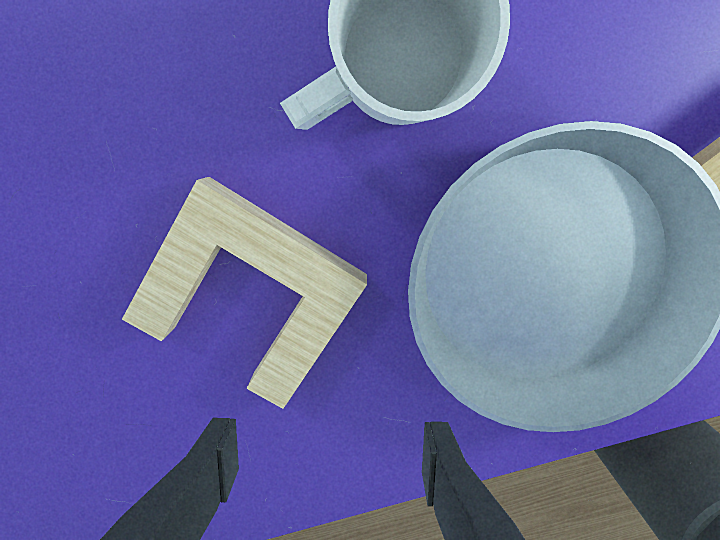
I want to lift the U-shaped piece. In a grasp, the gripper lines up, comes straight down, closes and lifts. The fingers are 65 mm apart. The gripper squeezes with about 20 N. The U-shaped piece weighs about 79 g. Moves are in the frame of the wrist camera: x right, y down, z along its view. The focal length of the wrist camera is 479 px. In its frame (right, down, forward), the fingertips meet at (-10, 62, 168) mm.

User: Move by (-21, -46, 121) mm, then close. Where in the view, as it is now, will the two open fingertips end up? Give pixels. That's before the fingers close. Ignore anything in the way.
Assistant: (254, 294) and (361, 296)

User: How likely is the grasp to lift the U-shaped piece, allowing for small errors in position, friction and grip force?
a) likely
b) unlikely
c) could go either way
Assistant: c

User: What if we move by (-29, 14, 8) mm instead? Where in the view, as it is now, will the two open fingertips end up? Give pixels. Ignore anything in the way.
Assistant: (163, 474) and (340, 477)

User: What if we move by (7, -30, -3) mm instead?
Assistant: (255, 361) and (444, 364)
